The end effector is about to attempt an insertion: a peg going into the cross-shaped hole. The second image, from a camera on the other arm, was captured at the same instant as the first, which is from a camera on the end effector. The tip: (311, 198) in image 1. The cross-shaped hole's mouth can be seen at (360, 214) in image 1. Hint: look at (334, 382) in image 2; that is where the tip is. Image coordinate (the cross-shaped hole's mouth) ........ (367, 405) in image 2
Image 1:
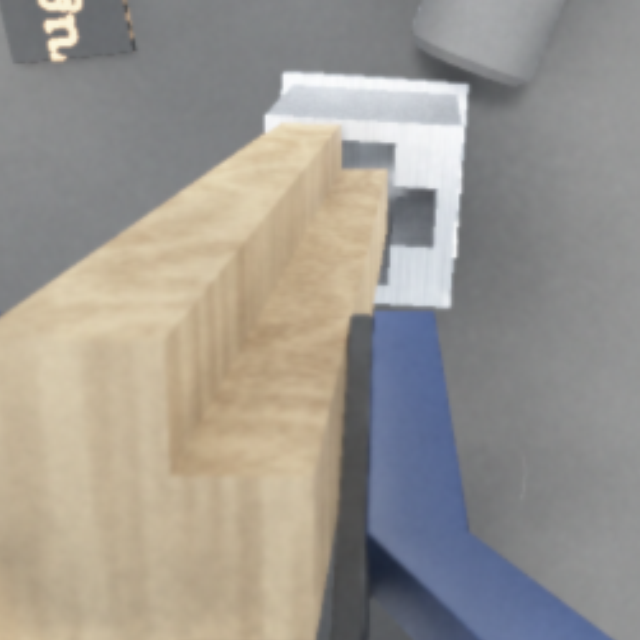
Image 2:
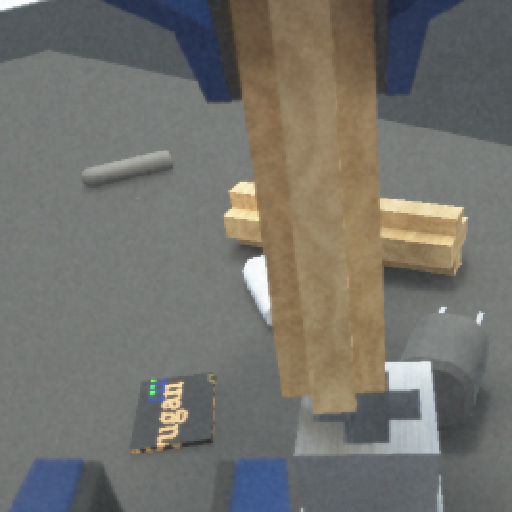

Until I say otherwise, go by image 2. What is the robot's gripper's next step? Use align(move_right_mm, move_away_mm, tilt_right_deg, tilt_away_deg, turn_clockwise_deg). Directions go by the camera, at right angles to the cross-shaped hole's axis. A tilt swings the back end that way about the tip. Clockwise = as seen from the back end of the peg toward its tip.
align(7.6, -4.4, 0, -6, 3)

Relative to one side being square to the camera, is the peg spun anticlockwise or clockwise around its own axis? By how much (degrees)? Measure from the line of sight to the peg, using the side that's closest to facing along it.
clockwise, 3°

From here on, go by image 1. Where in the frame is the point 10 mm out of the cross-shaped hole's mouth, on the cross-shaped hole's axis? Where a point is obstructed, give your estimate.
(355, 234)

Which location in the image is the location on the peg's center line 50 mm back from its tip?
(252, 291)

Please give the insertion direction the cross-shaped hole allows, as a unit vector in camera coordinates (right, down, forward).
[0.00, -0.28, 0.96]

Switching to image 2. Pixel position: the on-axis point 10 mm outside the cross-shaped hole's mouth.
(365, 373)

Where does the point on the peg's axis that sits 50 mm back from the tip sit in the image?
(317, 181)

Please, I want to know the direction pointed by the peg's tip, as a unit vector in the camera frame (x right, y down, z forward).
[0.05, 0.85, 0.53]

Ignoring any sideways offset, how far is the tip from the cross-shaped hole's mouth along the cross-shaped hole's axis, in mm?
4.3 mm

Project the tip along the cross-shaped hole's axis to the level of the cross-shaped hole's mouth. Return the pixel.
(335, 395)

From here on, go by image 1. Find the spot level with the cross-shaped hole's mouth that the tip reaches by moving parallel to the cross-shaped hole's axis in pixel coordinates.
(314, 190)
